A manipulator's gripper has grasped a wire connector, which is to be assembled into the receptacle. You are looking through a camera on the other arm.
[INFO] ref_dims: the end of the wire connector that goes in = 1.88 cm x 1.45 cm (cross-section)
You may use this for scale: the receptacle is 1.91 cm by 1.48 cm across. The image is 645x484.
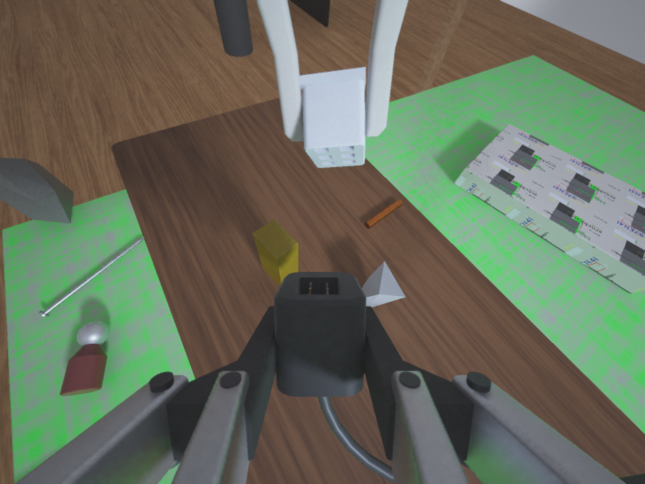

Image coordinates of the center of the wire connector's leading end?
(337, 158)
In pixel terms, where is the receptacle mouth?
(318, 285)
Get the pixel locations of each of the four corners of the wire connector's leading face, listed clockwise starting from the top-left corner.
(302, 148), (365, 143), (364, 165), (317, 168)
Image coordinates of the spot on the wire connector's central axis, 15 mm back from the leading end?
(336, 100)
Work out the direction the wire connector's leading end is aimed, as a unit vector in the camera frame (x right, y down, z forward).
[0.02, 1.00, 0.06]
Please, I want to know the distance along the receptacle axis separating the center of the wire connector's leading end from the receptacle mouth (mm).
39.5 mm
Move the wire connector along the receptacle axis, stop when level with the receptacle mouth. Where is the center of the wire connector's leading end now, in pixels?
(336, 299)
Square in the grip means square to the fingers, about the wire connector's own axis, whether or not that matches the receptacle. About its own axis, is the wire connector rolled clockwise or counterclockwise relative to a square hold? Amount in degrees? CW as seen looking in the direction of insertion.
Clockwise, 9 degrees
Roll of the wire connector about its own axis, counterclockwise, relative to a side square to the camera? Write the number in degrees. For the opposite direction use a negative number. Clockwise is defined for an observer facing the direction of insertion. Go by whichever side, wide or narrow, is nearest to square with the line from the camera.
-5
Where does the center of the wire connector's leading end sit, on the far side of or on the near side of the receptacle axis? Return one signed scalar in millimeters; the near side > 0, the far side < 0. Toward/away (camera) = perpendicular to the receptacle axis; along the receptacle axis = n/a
+13.0
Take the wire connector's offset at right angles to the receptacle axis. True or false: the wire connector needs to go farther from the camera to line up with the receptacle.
True
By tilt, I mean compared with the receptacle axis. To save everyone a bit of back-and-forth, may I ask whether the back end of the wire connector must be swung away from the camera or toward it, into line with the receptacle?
Toward
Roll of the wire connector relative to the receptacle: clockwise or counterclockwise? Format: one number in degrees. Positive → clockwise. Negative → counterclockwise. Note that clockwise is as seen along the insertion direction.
+10
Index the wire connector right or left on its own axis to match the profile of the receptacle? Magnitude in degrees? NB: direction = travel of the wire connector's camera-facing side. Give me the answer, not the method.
Right, 10 degrees
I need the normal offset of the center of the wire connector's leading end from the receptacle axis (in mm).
14.1 mm
